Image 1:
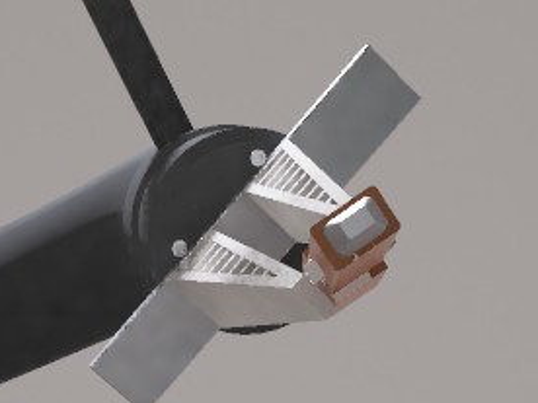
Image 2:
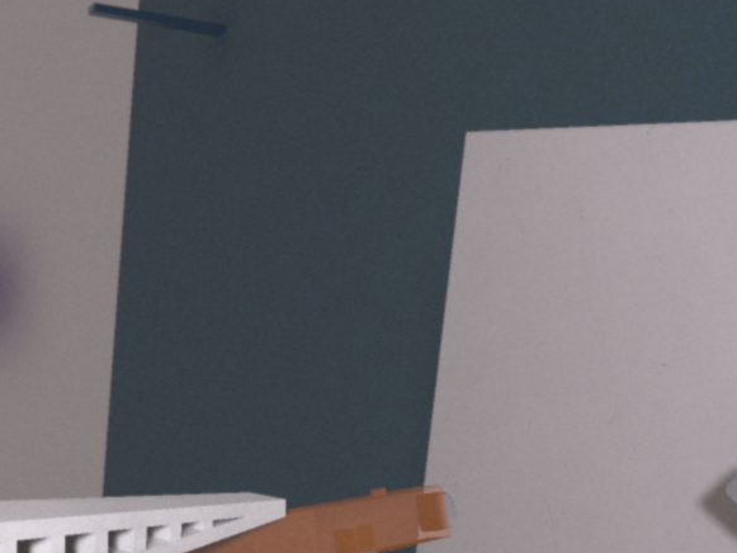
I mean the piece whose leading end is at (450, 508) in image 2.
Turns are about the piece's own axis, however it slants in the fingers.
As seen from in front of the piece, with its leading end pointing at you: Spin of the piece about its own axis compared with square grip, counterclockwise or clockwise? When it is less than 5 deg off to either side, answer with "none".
Clockwise

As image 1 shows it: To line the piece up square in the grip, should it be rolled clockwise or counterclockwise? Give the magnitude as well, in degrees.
14 deg counterclockwise

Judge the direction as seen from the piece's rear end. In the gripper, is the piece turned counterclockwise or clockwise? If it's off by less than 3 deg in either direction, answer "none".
Counterclockwise

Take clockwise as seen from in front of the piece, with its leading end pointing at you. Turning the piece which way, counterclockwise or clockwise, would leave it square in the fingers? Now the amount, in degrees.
14 deg counterclockwise
